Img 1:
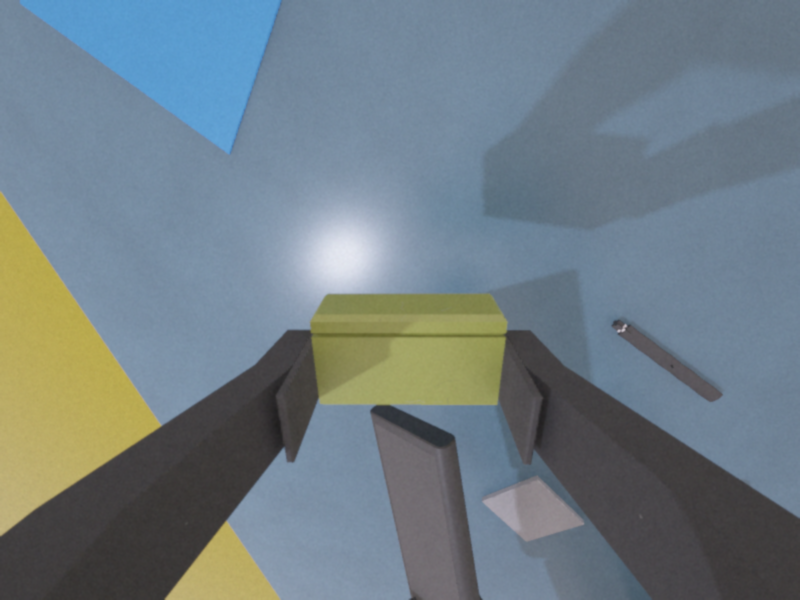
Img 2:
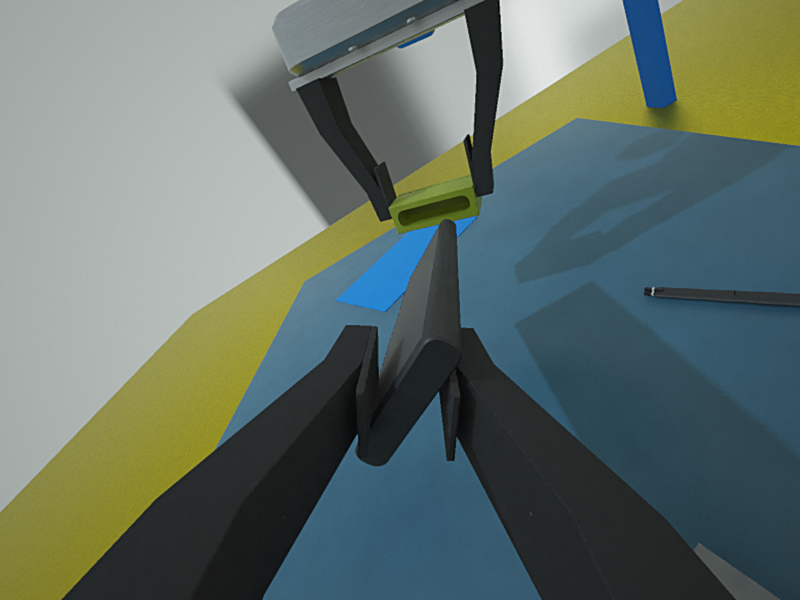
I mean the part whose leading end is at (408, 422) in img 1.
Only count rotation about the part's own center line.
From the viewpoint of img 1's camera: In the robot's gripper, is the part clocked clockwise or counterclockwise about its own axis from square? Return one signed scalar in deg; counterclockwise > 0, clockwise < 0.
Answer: 26
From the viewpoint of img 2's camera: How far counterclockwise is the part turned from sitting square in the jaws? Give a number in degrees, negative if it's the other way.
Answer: -26
